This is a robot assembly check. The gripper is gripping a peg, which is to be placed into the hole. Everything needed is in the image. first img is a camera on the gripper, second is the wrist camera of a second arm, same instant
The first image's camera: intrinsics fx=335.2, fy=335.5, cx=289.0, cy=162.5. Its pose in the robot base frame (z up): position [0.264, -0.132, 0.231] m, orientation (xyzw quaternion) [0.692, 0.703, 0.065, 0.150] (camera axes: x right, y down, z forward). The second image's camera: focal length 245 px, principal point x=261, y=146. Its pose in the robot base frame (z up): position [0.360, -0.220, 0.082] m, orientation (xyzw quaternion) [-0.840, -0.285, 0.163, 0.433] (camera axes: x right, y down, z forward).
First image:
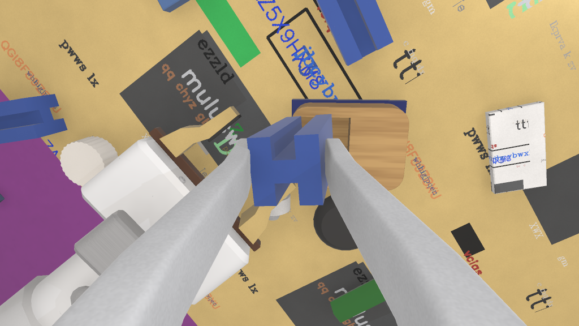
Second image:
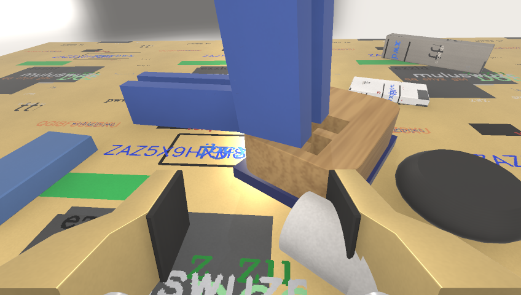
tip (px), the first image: x=310, y=138
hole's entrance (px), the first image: x=323, y=142
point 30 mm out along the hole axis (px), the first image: x=322, y=155
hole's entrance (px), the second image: x=302, y=125
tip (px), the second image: x=285, y=123
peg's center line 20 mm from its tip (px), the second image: x=282, y=76
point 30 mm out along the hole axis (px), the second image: x=307, y=56
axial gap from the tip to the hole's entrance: 4.1 mm
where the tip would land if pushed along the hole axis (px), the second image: x=285, y=131
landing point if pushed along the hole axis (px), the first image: x=310, y=136
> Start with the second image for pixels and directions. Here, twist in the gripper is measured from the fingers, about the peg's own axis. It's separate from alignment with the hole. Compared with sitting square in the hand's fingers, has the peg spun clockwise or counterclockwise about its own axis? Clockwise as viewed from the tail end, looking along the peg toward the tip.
counterclockwise
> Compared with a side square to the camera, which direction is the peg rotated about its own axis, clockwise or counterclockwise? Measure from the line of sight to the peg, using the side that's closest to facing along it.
clockwise
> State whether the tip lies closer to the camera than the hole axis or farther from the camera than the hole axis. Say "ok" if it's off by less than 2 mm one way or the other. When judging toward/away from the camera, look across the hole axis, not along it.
closer
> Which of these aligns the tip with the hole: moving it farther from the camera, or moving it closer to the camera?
farther
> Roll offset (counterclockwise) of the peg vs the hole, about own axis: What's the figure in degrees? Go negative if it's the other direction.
5
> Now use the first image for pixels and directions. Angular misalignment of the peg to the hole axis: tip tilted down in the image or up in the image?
down
